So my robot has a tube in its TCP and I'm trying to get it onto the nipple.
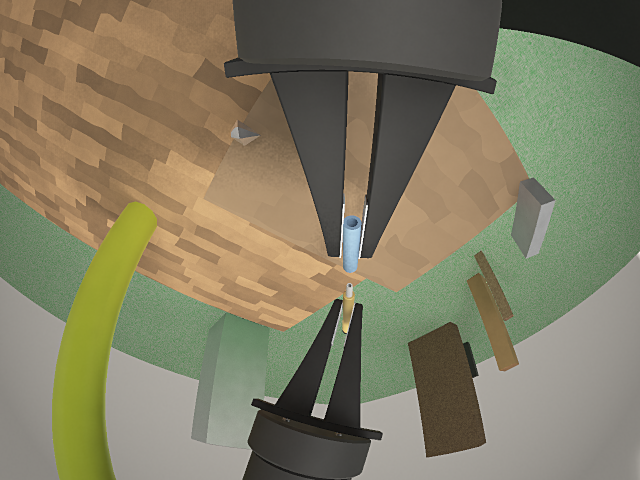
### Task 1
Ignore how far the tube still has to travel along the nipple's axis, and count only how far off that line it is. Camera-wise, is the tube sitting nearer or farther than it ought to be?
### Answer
farther
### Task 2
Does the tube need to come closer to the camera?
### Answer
Yes.
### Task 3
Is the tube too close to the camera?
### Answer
No.
